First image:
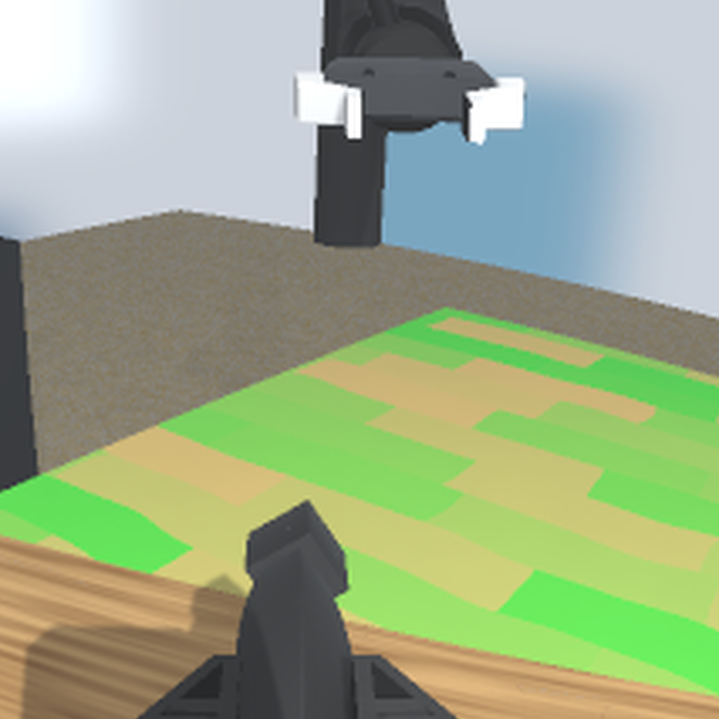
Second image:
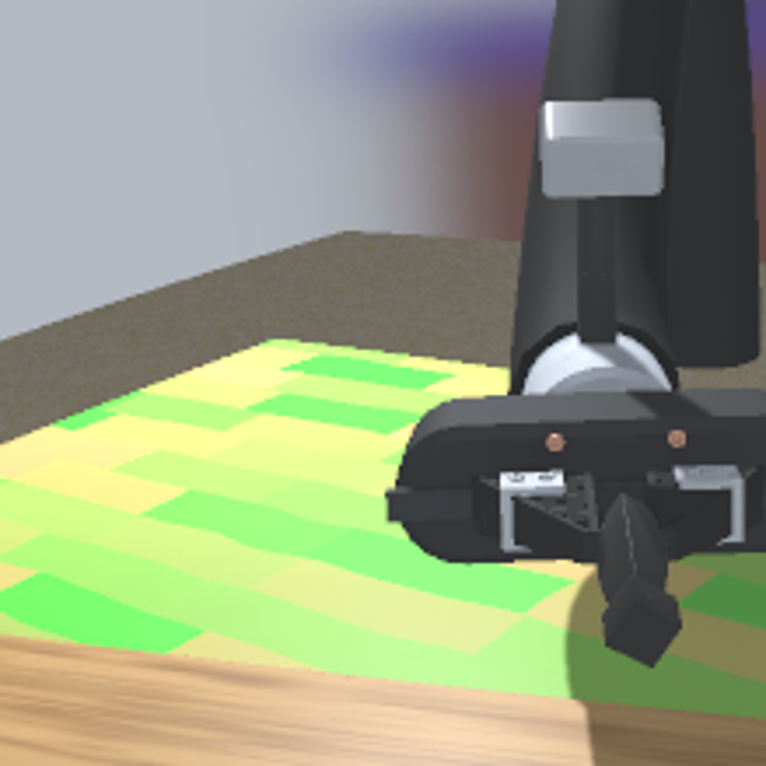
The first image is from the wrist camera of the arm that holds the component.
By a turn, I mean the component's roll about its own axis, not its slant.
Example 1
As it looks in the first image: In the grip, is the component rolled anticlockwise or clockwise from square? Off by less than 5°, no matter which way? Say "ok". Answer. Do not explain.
anticlockwise

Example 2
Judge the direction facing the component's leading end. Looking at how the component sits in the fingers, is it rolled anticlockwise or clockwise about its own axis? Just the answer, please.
clockwise

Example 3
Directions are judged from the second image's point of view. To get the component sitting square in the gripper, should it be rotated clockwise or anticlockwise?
anticlockwise
